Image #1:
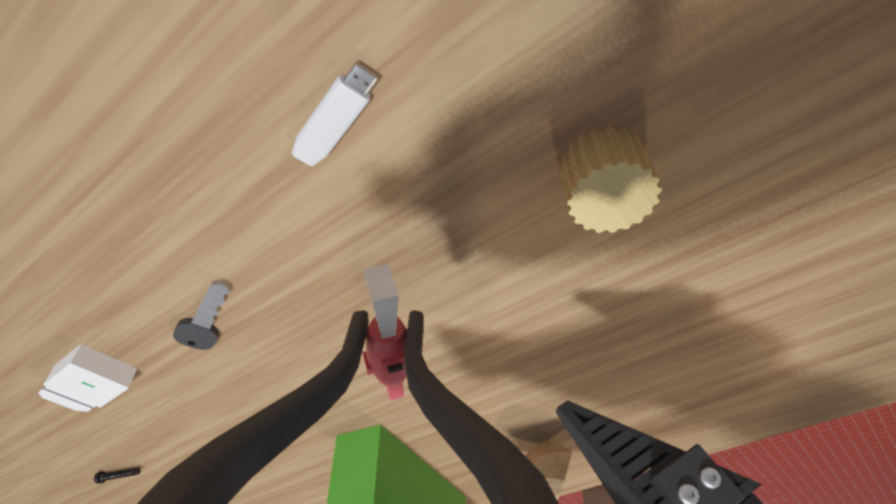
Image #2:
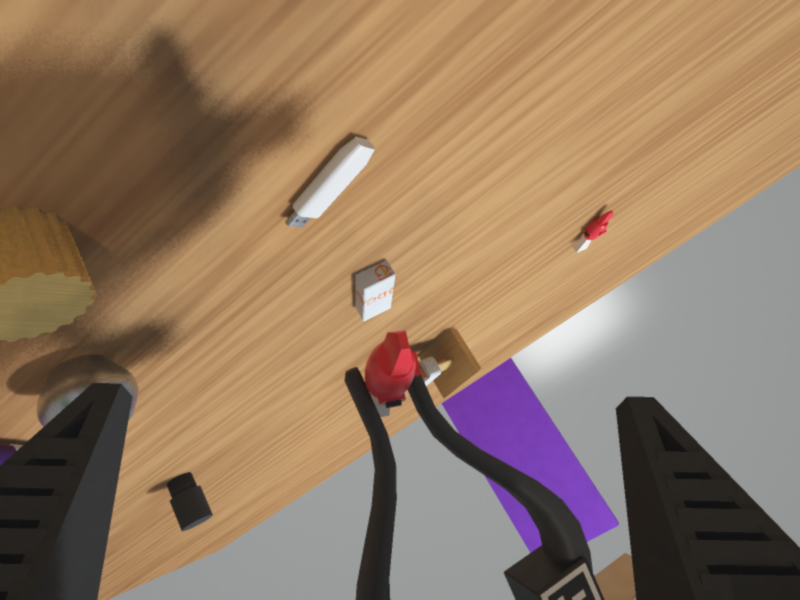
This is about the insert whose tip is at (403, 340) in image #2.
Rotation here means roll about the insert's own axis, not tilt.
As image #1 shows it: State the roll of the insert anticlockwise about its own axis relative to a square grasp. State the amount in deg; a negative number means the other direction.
18
